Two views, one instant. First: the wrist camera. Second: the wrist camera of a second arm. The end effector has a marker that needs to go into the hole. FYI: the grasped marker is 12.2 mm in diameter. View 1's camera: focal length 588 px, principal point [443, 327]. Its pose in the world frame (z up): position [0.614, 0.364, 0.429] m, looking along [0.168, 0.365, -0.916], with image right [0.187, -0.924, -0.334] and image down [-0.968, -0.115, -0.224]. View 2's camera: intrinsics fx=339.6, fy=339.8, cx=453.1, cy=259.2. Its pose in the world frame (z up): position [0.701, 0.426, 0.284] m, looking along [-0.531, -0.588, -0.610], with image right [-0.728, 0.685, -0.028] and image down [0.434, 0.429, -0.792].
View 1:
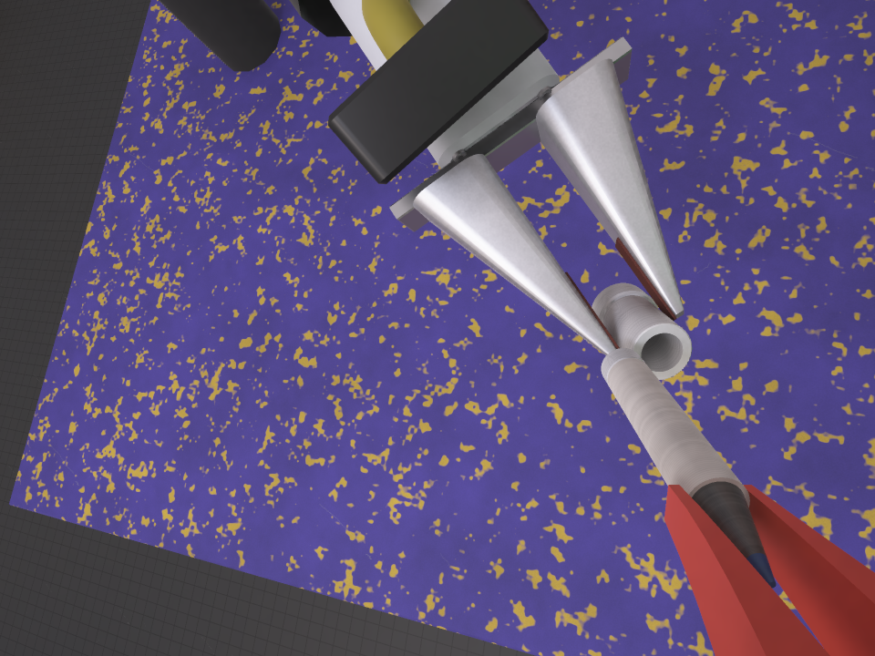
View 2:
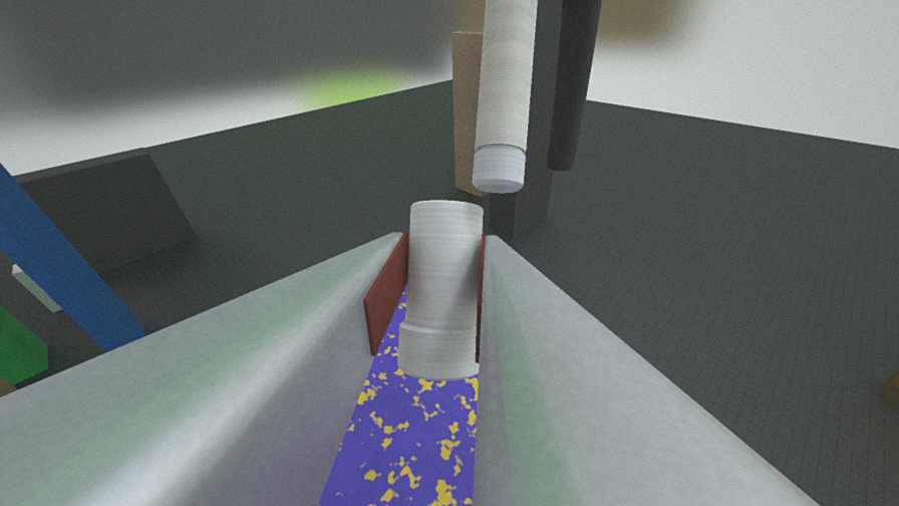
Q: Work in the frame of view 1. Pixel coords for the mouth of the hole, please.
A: [662, 352]

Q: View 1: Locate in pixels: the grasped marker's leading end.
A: [620, 365]

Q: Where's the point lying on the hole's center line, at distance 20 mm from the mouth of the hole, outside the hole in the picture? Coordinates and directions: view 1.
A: [690, 380]

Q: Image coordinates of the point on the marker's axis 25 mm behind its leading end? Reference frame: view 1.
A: [646, 403]

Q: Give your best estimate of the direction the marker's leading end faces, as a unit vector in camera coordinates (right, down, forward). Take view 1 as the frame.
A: [0.02, -0.33, 0.95]

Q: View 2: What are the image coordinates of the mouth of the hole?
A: [447, 207]

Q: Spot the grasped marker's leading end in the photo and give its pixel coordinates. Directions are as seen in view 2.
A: [497, 188]

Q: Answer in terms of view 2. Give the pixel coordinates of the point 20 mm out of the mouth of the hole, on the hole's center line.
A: [450, 131]

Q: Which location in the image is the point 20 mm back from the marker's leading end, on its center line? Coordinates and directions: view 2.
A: [503, 105]

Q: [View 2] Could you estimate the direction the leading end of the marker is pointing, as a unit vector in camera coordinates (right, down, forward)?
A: [-0.07, 1.00, 0.02]

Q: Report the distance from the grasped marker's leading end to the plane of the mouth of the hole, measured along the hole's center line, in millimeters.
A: 3.7

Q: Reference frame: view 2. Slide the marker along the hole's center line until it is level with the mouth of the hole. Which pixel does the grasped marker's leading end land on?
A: [496, 204]

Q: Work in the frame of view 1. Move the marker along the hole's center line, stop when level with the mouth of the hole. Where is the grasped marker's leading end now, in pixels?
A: [616, 361]

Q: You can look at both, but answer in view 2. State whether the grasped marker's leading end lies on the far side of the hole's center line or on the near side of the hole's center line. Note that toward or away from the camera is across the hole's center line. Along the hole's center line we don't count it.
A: near side

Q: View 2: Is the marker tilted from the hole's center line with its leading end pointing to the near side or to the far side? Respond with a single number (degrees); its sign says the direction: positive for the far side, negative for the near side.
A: +2

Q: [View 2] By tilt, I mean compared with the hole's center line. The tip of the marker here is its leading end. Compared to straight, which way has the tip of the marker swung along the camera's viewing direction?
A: Away from the camera

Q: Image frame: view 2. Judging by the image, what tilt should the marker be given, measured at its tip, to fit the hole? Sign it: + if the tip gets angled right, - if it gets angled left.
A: 2°

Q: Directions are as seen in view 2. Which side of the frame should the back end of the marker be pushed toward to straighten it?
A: Left

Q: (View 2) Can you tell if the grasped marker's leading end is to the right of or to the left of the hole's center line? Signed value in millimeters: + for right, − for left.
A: +12.3
